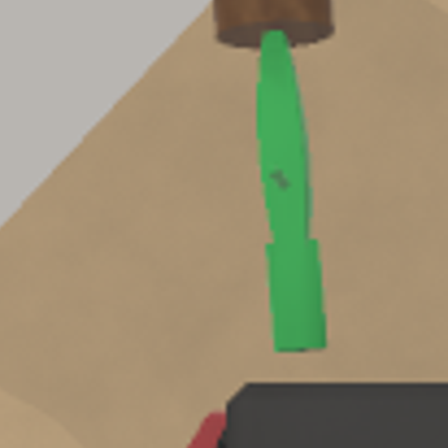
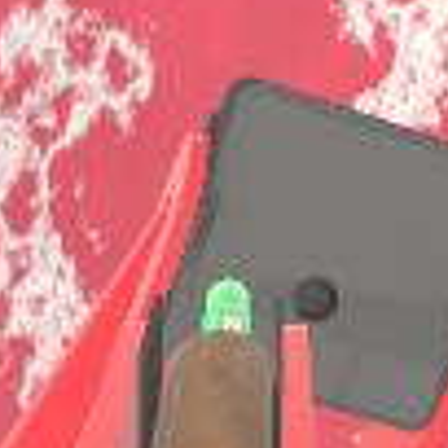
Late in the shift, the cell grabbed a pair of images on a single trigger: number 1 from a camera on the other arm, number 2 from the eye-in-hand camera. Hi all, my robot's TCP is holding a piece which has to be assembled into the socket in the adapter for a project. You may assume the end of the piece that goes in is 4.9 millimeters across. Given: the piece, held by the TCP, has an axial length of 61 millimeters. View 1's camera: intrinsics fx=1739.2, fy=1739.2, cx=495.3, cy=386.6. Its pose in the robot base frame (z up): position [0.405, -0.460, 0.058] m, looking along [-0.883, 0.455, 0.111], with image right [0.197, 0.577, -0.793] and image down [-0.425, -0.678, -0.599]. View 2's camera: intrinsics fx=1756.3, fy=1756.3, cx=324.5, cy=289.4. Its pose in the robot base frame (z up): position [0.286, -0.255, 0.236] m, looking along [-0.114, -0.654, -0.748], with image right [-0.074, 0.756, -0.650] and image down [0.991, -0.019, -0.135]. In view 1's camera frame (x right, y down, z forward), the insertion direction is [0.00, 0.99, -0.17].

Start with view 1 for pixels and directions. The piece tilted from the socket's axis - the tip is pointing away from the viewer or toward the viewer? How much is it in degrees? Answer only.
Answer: 8° away
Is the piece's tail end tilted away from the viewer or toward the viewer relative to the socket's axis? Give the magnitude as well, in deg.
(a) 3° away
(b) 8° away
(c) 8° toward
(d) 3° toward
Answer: c
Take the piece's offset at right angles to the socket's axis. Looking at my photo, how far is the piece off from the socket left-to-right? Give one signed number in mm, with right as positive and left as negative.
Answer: -10.8 mm
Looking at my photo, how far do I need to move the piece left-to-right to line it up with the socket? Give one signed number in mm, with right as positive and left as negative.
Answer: +10.8 mm
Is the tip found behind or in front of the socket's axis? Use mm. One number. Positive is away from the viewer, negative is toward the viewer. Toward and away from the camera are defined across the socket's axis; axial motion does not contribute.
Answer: -1.6
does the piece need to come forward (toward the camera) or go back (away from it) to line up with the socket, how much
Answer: back, 1.6 mm
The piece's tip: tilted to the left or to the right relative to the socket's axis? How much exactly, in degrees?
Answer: 6° right
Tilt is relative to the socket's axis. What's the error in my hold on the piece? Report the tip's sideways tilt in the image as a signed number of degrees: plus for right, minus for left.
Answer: 6°
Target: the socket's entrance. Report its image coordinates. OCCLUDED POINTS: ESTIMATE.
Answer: (419, 404)
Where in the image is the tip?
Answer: (301, 350)
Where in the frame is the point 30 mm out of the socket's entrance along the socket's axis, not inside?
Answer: (422, 90)
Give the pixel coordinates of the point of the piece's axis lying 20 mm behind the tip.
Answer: (283, 130)
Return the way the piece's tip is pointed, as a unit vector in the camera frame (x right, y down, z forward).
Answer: [0.08, 1.00, -0.03]
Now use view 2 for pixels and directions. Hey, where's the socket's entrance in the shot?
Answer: (316, 299)
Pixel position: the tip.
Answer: (228, 299)
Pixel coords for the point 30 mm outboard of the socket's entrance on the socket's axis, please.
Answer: (358, 350)
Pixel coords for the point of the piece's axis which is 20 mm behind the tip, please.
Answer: (222, 353)
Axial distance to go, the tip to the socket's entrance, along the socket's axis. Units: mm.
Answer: 4.5 mm
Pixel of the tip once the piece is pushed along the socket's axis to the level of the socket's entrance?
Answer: (225, 292)
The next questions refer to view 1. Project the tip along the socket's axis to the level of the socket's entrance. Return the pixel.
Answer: (299, 399)
